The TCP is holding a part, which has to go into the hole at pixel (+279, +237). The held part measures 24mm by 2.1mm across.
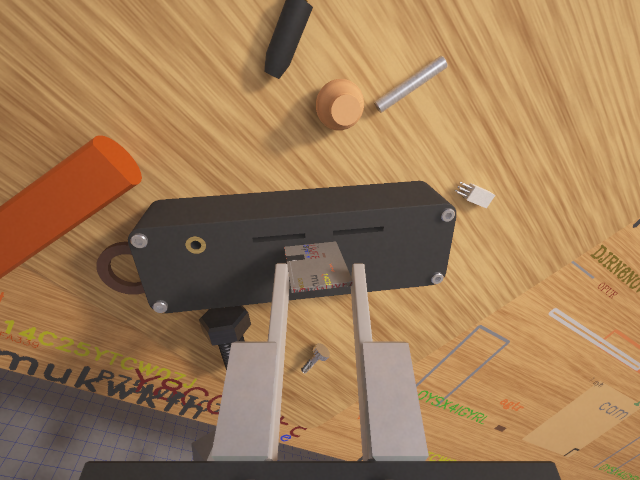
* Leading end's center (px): [310, 245]
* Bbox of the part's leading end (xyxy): [284, 241, 336, 250]
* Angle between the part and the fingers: 21°
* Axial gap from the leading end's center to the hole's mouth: 4.4 mm
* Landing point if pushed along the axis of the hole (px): [309, 241]
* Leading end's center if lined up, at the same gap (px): [279, 242]
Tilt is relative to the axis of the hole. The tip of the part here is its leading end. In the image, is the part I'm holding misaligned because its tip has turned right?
No
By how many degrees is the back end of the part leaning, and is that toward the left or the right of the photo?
2°, toward the right.
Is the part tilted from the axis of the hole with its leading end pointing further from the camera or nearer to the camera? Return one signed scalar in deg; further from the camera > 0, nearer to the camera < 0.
0
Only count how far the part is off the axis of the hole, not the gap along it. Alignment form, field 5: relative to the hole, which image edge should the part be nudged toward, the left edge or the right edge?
Left edge
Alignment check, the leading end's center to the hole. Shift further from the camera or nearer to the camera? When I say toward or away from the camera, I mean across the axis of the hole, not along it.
Nearer
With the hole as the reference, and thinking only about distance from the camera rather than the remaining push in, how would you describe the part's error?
Further from the camera than the target
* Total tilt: 2°
